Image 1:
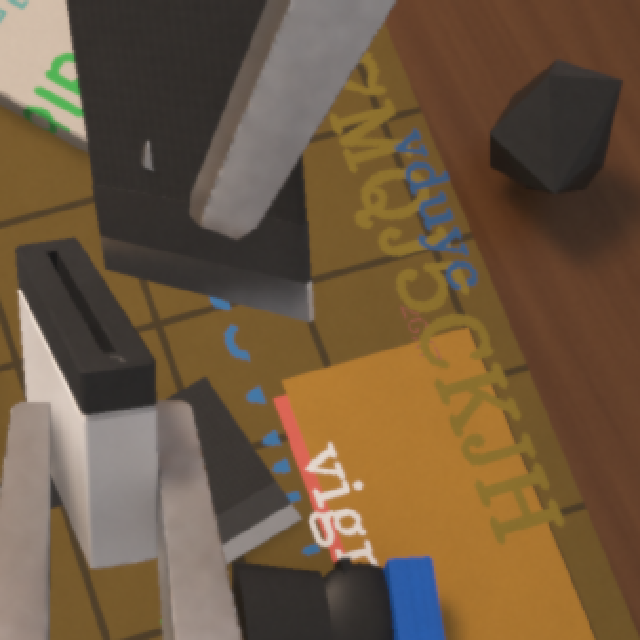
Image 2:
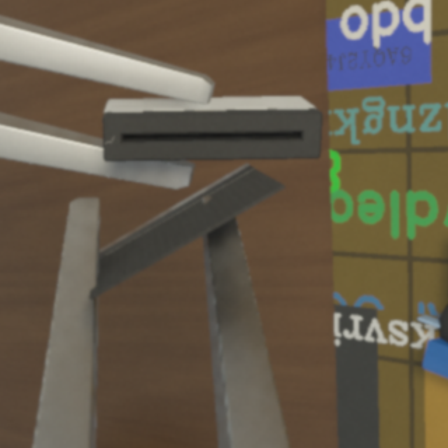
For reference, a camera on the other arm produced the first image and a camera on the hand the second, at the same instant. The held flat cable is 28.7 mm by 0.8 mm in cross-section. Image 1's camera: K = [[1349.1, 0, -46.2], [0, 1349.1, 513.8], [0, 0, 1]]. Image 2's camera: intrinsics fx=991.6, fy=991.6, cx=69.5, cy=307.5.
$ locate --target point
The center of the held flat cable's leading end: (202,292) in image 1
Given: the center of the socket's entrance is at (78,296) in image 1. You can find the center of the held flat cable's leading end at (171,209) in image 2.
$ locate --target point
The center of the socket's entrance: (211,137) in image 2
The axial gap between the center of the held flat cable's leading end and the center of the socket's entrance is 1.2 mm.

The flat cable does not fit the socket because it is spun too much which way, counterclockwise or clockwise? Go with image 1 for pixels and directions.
counterclockwise
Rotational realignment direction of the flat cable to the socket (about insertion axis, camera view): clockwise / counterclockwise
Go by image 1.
clockwise
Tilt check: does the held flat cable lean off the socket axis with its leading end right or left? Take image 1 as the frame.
right
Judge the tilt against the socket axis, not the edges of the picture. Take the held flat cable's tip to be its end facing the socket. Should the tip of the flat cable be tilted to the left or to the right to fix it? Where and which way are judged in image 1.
The tip should be tilted to the left.
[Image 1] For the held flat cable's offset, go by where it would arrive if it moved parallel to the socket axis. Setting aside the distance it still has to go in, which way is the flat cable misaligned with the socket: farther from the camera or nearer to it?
Nearer
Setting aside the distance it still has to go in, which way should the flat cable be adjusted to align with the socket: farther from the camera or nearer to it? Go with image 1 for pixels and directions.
Farther
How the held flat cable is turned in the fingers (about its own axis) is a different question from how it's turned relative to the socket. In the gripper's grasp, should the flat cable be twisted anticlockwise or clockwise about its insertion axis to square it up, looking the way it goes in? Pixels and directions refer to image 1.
Clockwise
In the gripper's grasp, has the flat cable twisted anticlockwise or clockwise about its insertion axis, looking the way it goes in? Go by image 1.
Anticlockwise
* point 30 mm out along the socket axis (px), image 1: (64,7)
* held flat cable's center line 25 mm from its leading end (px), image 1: (175,50)
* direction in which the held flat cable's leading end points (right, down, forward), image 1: [0.20, 0.83, 0.51]
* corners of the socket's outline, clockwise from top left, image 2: (122,134), (302,132), (301,139), (122,142)
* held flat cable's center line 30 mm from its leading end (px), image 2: (181,234)
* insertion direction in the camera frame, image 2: [0.07, -0.31, 0.95]
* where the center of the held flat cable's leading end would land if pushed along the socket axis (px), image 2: (171,208)
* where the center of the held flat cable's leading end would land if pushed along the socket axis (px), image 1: (202,303)
